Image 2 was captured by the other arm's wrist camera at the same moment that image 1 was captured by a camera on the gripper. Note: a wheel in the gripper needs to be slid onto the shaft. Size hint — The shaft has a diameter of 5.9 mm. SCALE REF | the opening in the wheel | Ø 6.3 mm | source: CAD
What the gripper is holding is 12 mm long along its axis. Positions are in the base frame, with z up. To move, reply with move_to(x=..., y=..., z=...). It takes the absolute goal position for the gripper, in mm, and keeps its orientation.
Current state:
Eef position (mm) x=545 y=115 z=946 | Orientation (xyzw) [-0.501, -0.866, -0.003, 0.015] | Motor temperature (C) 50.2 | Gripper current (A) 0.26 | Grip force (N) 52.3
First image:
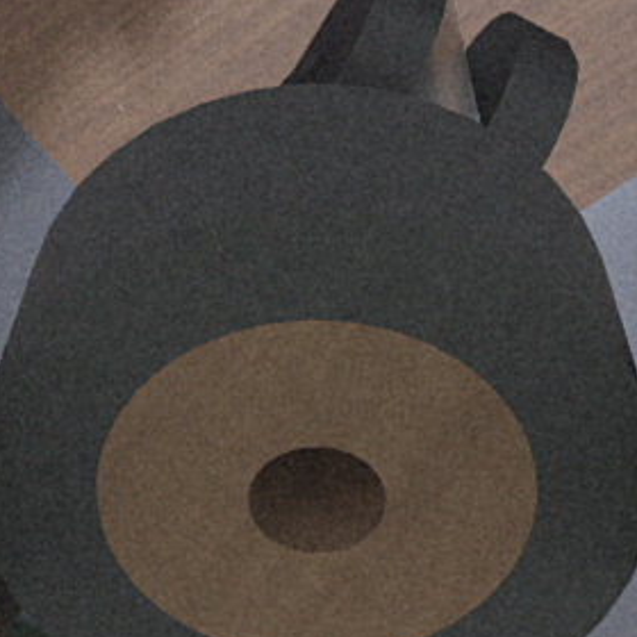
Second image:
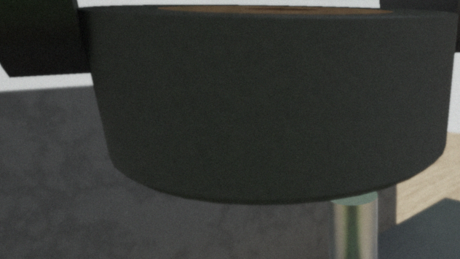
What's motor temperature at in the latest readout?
50.2 C
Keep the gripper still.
move_to(x=545, y=115, z=946)
